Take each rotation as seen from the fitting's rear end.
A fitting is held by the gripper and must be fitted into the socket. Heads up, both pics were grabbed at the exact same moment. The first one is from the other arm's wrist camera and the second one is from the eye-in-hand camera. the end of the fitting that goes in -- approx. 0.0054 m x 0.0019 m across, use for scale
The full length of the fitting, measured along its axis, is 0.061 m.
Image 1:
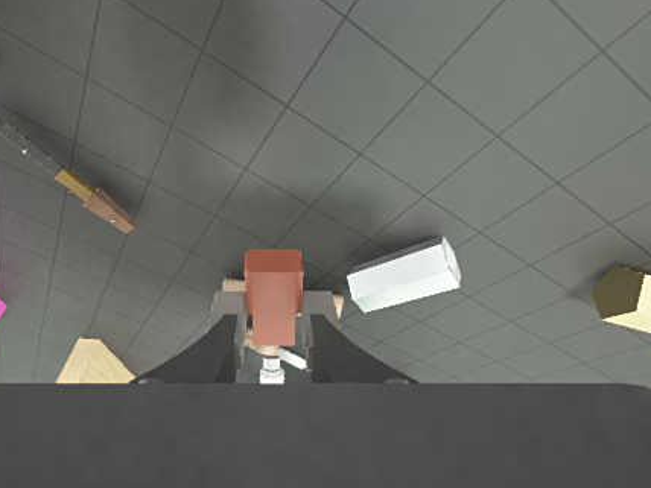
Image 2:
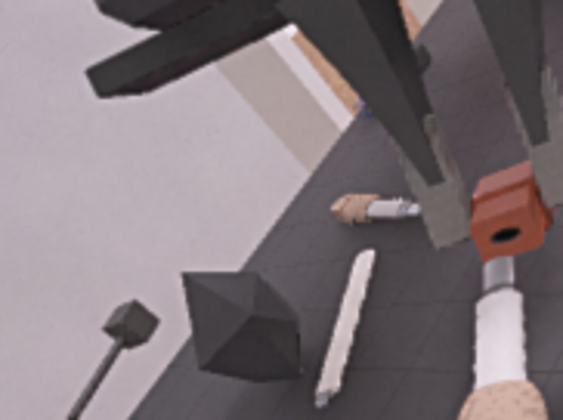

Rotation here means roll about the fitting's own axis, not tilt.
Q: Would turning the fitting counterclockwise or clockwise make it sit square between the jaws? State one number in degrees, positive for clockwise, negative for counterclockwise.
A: 22

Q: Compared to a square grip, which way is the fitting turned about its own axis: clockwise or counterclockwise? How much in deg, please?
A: Counterclockwise, 22°
